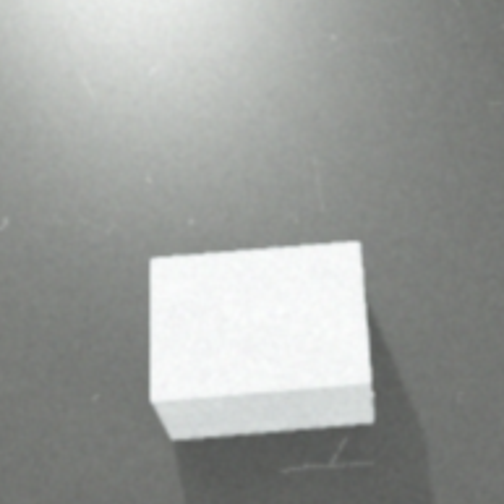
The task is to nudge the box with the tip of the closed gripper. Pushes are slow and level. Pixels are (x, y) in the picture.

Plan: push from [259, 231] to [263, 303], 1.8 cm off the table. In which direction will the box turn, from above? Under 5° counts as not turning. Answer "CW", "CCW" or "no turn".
no turn

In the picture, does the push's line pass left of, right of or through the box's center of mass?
Through it

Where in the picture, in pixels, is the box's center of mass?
[264, 342]

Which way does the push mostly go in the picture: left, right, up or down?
down
